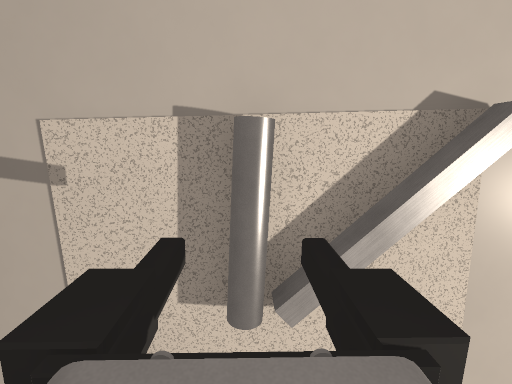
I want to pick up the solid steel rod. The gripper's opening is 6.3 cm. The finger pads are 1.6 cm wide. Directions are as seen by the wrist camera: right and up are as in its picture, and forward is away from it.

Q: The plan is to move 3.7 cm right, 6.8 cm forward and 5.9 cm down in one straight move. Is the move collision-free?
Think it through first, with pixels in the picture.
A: Path of the gripper's tip: [243, 251] to [294, 306]
Height above the table: 10.6 cm to 5.1 cm
Nothing is in the way.
Answer: Yes.
